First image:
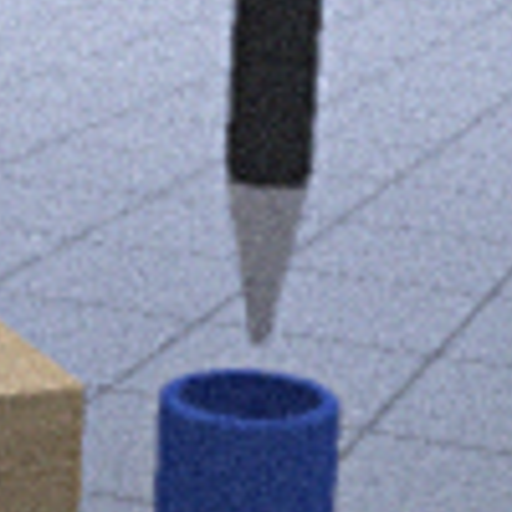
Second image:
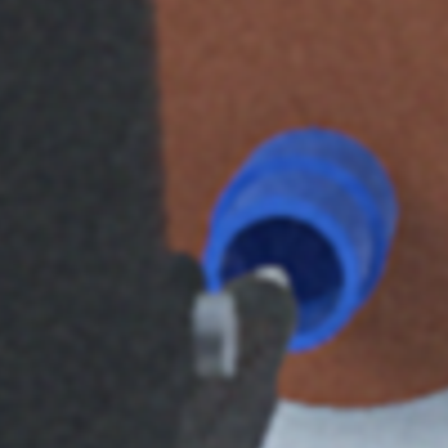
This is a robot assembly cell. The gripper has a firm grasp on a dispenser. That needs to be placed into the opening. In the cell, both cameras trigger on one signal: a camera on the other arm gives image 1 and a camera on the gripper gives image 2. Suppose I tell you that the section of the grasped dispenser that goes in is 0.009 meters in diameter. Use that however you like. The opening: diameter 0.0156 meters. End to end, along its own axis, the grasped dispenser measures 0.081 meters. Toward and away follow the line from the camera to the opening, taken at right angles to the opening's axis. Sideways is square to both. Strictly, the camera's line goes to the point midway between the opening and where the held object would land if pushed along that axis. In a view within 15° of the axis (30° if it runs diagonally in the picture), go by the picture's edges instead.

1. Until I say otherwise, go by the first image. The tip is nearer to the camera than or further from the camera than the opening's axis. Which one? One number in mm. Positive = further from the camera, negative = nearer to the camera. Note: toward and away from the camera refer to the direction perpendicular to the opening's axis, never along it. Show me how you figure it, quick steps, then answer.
The first image: tip at (258, 343), opening at (249, 395)
The second image: tip at (275, 275), opening at (281, 277)
Let g be the gap along the axis, d the offset away from the first image's camera, and s the offset to the right in the first image
s ≈ 0.7 mm
In the first image it looks 5.6 mm out along the axis: 0.95 g + 0.31 d = 5.6
In the second image it looks -0.7 mm across the axis (right is positive): -0.84 d + 0.54 s = -0.7
Solving: g = 5.5 mm, d = 1.3 mm
So: 1.3
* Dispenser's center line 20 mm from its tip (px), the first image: (268, 160)
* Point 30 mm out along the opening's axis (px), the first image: (263, 119)
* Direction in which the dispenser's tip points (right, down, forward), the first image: [-0.05, 0.99, 0.14]
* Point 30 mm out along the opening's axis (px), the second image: (248, 343)
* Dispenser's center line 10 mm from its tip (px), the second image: (265, 296)
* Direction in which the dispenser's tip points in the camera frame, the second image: [0.00, -0.30, 0.95]
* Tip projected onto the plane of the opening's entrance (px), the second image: (280, 265)
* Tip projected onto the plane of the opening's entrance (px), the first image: (256, 392)
